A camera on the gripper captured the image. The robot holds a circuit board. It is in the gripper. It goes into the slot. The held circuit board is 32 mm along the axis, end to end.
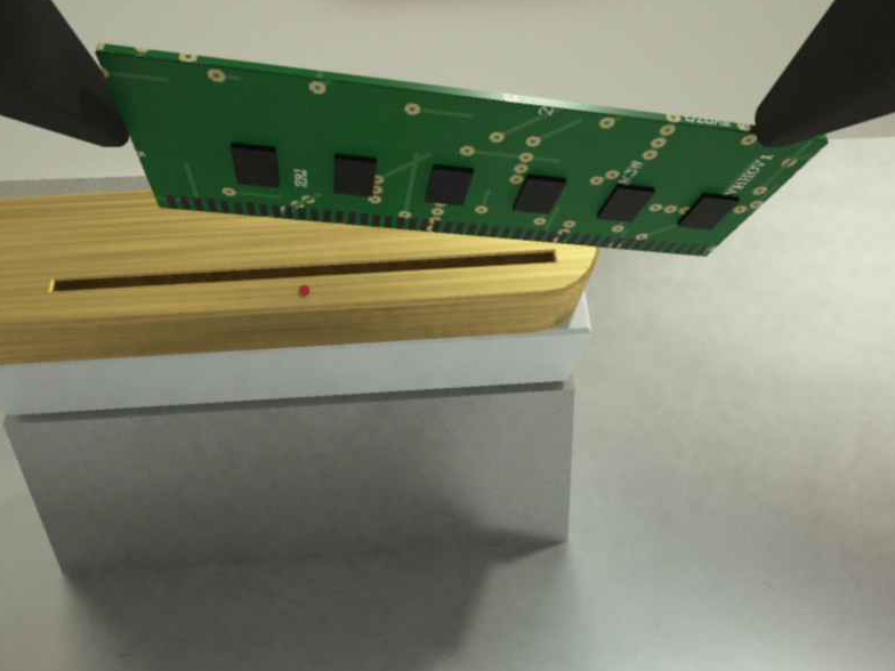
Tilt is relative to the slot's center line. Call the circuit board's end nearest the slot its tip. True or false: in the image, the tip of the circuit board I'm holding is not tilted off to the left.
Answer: False
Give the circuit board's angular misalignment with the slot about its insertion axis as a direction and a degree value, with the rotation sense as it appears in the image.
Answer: clockwise 4 deg
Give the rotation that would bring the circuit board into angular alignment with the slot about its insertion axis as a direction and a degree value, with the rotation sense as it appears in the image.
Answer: anticlockwise 4 deg
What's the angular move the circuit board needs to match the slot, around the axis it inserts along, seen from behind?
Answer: 4 degrees counterclockwise
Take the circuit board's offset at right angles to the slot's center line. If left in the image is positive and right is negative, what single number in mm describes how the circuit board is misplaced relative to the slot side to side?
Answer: -27 mm
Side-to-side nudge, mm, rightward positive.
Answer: -27 mm
